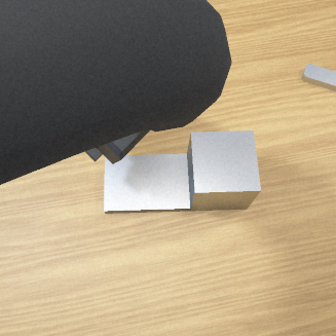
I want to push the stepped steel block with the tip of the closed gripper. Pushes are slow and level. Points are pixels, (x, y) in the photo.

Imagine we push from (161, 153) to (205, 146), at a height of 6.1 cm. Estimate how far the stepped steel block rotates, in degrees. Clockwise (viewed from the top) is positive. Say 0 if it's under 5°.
15
